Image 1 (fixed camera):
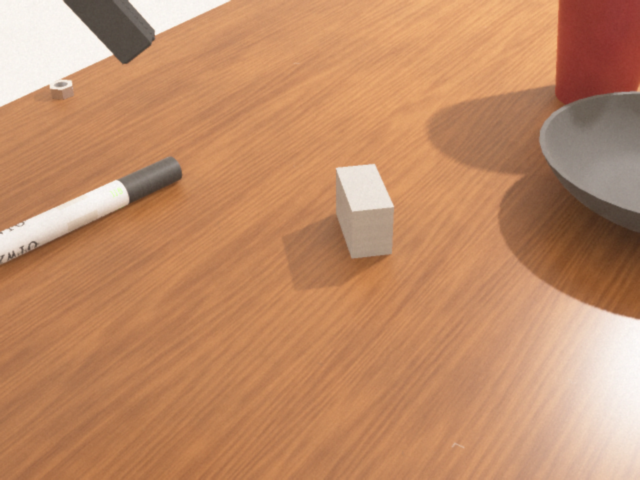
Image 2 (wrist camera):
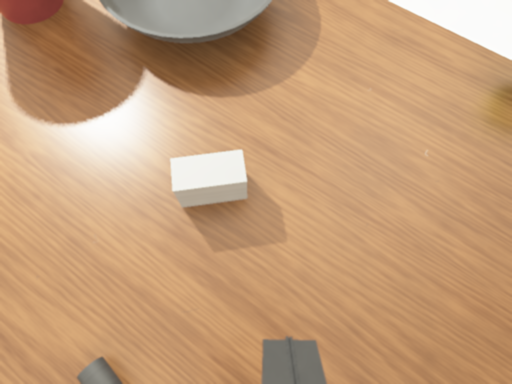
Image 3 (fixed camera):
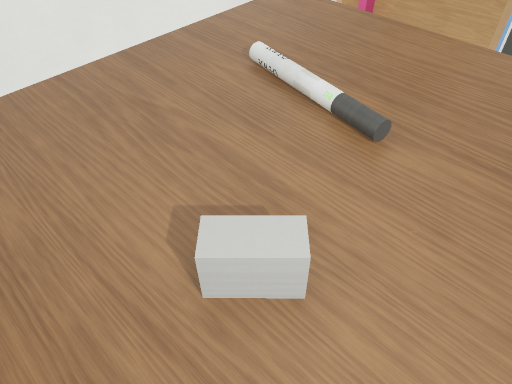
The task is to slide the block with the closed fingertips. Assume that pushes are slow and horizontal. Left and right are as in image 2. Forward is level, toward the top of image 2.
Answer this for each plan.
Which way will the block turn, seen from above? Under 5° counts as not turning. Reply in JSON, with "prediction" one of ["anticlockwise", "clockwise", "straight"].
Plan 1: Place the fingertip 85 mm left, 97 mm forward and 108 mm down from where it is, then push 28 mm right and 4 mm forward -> {"prediction": "straight"}
